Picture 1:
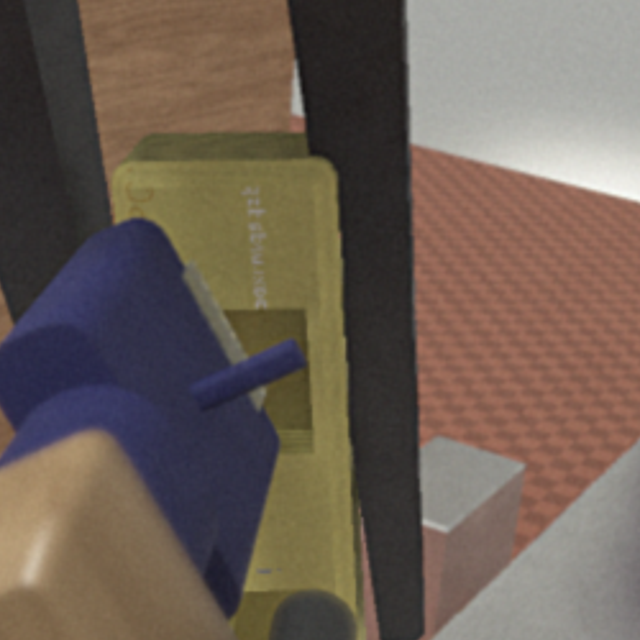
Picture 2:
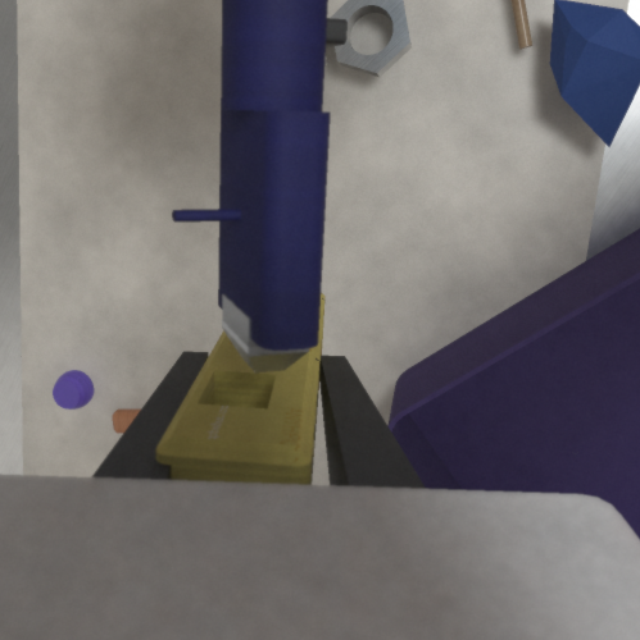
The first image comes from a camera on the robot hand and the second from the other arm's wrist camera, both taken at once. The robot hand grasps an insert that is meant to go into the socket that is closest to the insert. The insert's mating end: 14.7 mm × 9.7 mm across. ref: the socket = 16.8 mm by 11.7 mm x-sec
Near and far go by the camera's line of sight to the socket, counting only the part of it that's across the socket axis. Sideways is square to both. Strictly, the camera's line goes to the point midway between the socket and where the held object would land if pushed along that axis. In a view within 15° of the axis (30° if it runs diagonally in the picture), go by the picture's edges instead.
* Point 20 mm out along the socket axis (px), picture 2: (241, 277)
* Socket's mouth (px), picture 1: (256, 383)
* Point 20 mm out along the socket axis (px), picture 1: (233, 458)
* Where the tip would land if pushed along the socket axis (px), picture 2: (261, 408)
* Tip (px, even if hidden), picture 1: (193, 332)

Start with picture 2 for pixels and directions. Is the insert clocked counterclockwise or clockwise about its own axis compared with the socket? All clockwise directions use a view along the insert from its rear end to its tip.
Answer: Counterclockwise

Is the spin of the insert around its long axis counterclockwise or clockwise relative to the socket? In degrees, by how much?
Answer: 24 degrees counterclockwise

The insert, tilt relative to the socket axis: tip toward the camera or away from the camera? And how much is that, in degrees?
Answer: 1 degree away

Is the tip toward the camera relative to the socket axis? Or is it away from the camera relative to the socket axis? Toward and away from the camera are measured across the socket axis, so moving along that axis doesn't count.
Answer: Toward
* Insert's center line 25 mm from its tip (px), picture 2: (267, 208)
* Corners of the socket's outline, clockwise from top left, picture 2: (214, 370), (276, 374), (267, 408), (197, 403)
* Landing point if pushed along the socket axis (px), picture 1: (204, 308)
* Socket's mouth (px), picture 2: (239, 388)
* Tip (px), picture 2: (262, 363)
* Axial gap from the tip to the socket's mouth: 7.7 mm

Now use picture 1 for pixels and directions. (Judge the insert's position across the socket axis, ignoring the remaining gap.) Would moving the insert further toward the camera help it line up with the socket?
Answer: No

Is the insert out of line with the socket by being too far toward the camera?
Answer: Yes

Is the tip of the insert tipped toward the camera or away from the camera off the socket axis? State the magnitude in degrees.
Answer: 1 degree away
